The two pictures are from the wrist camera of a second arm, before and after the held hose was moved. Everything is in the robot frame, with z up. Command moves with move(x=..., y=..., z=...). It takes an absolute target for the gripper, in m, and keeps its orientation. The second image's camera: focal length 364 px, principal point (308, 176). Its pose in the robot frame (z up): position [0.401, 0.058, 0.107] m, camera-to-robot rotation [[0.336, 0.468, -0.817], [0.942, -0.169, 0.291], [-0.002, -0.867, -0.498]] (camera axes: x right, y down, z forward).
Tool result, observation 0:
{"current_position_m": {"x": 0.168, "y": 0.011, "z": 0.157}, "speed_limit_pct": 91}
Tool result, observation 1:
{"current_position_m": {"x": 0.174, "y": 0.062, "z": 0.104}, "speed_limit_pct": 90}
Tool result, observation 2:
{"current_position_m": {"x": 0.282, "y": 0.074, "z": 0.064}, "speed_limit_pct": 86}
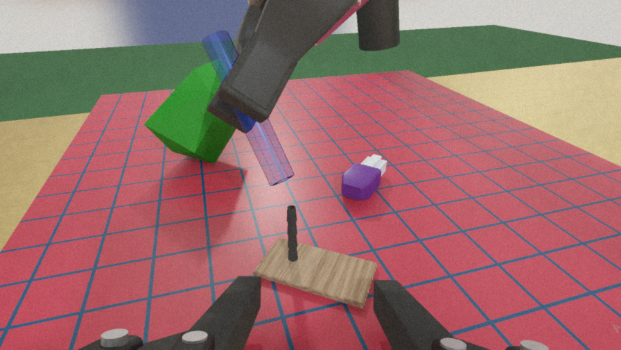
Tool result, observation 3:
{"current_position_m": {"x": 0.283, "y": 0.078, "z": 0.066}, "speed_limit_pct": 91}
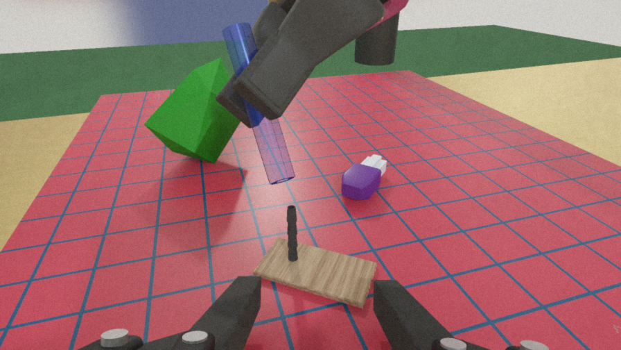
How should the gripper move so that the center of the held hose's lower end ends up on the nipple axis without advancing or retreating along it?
move(x=0.282, y=0.081, z=0.066)
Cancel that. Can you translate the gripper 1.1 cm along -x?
move(x=0.272, y=0.078, z=0.066)
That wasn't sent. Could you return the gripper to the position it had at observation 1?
move(x=0.174, y=0.062, z=0.104)
